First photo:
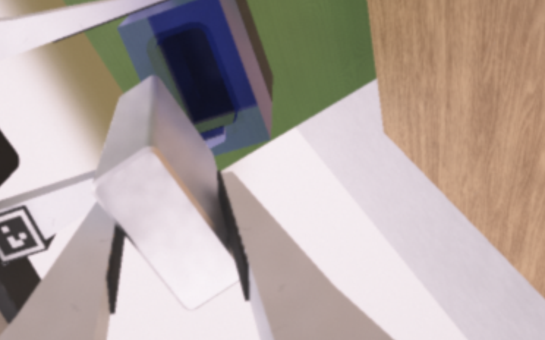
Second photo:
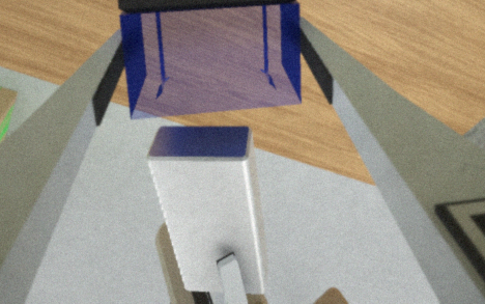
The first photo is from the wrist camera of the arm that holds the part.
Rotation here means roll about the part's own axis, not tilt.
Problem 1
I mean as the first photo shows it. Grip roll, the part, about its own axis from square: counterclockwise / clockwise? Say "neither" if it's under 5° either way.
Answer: counterclockwise

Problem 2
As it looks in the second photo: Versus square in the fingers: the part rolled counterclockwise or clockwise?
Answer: clockwise

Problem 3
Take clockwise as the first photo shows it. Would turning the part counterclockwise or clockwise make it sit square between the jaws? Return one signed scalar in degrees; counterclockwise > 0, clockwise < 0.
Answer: -31
